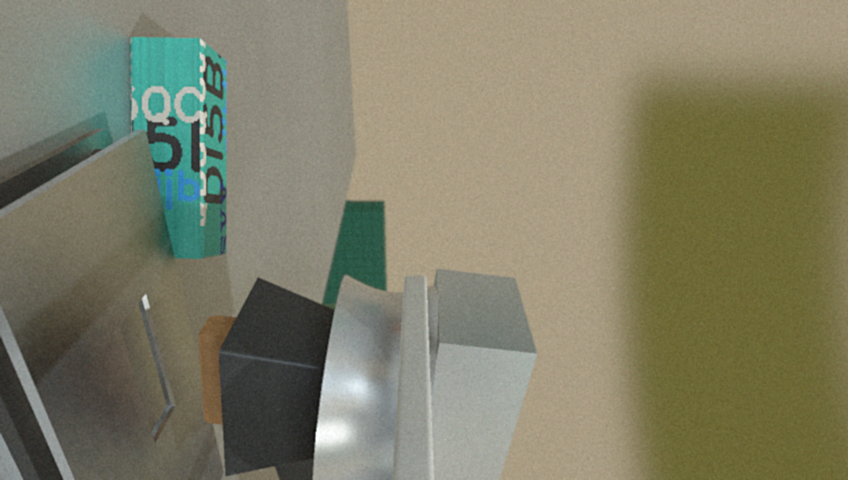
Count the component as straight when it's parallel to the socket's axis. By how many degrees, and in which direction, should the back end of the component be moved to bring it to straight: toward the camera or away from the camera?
4°, toward the camera

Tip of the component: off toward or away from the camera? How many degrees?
Toward, 4°

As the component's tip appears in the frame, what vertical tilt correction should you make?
Tip tilted down

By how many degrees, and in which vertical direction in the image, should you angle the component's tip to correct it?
5° down

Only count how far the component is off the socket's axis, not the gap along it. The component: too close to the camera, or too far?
Too far
